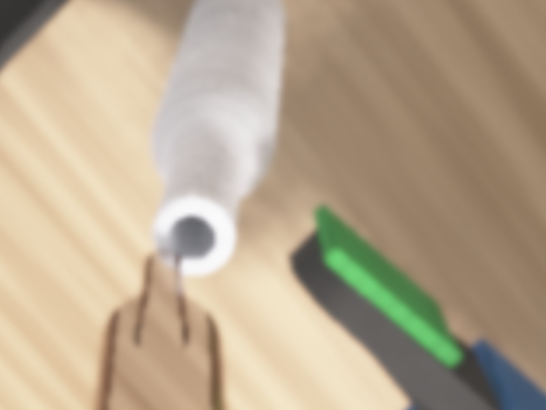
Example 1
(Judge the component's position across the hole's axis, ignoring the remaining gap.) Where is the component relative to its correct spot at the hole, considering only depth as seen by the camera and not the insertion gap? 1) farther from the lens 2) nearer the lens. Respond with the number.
1

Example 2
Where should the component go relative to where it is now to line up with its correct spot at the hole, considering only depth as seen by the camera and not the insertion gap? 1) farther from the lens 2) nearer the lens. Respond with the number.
2

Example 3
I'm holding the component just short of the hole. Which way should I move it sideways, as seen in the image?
Right.

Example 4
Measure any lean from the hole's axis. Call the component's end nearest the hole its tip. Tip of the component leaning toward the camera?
No

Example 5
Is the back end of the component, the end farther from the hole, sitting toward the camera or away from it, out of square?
Toward the camera

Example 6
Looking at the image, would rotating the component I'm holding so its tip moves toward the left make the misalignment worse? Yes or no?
Yes

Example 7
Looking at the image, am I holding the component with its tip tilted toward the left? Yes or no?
Yes

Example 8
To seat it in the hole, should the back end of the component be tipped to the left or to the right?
left
